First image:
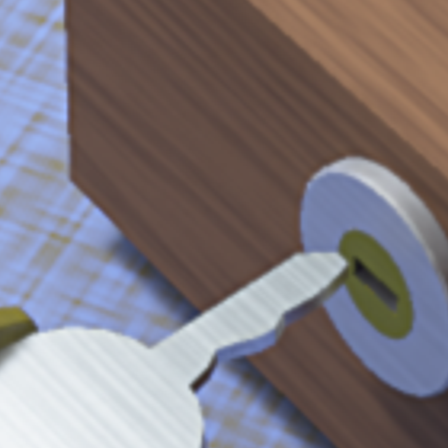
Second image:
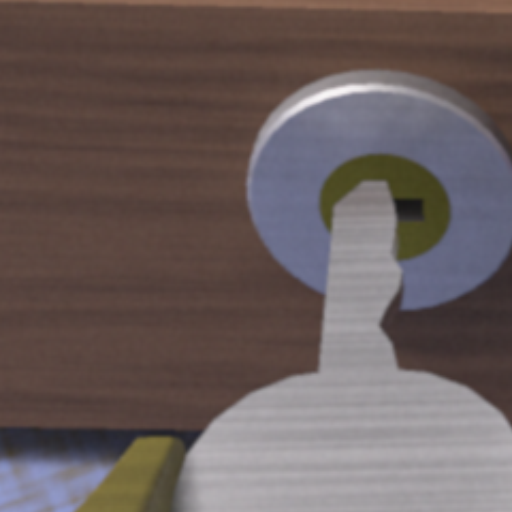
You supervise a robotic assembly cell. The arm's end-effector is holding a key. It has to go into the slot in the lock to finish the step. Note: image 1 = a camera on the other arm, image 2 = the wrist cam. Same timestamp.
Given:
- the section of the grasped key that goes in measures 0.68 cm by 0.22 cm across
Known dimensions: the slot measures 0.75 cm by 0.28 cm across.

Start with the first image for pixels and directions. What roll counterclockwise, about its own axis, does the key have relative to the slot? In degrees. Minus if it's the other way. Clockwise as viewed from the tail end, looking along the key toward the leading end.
2

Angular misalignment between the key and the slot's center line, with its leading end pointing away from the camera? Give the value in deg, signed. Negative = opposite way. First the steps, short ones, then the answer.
Leading end at [342, 264]
30 mm back along its center line: [109, 415]
If it were straight, that would be at [103, 390]
The difference has a component of 8.3 px away from the camera
At about 3.8 px/mm, that's 8.3 / 3.8 = 2.2 mm
Its tail end leans asin(2.2 / 30) = 4° that way, so its leading end points towards the camera
Final answer: -4

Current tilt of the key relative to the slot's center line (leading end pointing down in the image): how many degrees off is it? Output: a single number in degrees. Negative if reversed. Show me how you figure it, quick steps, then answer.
Leading end at [342, 264]
30 mm back along its center line: [109, 415]
If it were straight, that would be at [103, 390]
The difference has a component of 24.8 px down in the image
At about 10.09 px/mm, that's 24.8 / 10.09 = 2.5 mm
Its tail end leans asin(2.5 / 30) = 5° that way, so its leading end points up in the image
Final answer: -5

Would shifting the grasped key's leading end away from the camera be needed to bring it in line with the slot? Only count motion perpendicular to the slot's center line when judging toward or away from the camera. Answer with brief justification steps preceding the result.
The first image: leading end at [342, 264], slot at [375, 284]
The second image: leading end at [375, 190], slot at [385, 209]
Let g be the gap along the axis, d the offset away from the first image's camera, and s the offset downward in the first image
s ≈ -3.5 mm
In the first image it looks 2.1 mm out along the axis: 0.88 g + 0.47 d = 2.1
In the second image it looks -1.0 mm across the axis (right is positive): -0.47 d + 0.89 s = -1.0
Solving: g = 4.8 mm, d = -4.5 mm
Final answer: yes
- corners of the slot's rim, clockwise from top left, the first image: [354, 254], [398, 296], [396, 315], [353, 273]
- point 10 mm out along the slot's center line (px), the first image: [300, 324]
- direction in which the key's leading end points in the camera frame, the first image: [0.77, -0.52, 0.36]
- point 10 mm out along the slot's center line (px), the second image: [377, 276]
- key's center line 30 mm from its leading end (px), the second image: [357, 460]
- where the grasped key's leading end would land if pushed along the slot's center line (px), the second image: [379, 160]
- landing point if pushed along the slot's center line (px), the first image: [377, 246]

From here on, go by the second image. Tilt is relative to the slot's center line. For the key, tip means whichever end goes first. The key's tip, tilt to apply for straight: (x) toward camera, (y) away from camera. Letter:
y
